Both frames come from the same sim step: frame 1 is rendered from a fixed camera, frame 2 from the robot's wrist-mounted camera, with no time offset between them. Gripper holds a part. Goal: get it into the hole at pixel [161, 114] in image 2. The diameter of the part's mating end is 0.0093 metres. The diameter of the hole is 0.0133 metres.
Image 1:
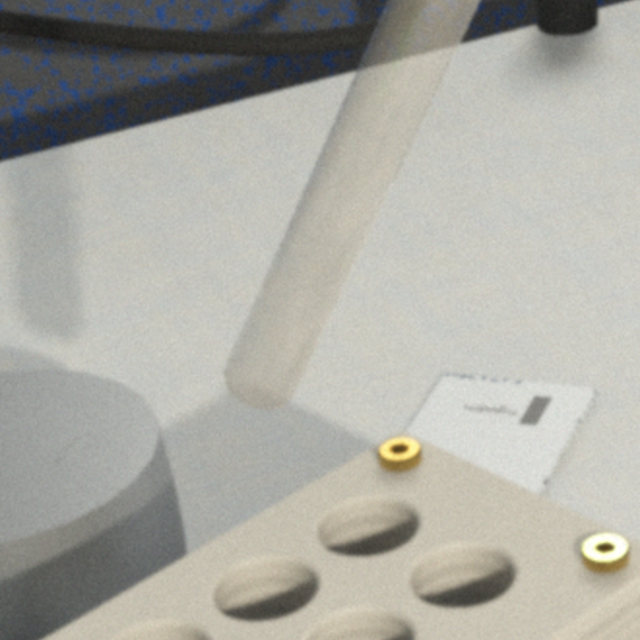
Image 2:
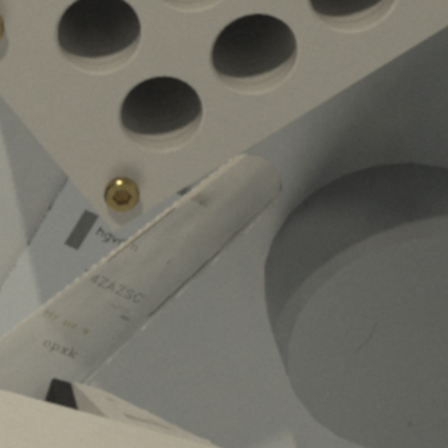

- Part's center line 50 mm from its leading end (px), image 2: [110, 303]
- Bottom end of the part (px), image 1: [256, 387]

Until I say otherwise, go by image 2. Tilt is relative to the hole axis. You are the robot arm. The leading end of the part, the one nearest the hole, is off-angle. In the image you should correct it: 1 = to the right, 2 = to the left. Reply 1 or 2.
2
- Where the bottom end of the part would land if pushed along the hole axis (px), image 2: [233, 117]
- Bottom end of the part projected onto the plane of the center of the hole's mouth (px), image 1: [278, 536]

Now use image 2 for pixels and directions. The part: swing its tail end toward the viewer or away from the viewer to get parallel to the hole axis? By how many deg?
Away, 17 deg

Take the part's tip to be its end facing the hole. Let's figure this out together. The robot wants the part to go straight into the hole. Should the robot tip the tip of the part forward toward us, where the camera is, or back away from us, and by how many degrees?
Forward toward us, 17 degrees.

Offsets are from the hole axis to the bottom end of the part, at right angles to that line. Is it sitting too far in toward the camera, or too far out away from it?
Too far out away from it
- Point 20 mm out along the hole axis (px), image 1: [350, 393]
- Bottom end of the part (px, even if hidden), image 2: [252, 182]
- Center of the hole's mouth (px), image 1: [367, 525]
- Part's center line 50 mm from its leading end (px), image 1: [406, 60]

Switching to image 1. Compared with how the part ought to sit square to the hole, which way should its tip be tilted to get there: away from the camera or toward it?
Toward it

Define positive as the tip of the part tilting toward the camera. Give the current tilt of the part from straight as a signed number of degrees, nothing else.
-9
